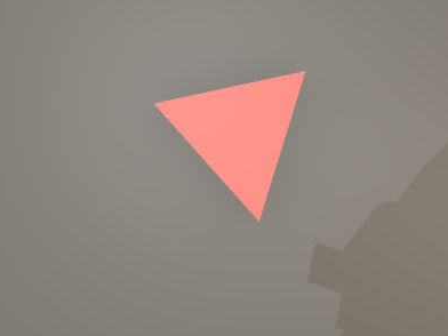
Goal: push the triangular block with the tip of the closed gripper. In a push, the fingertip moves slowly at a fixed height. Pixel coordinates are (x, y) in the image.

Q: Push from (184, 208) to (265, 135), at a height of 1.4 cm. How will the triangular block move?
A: It slides, and turns counterclockwise by about 45° (seen from above).
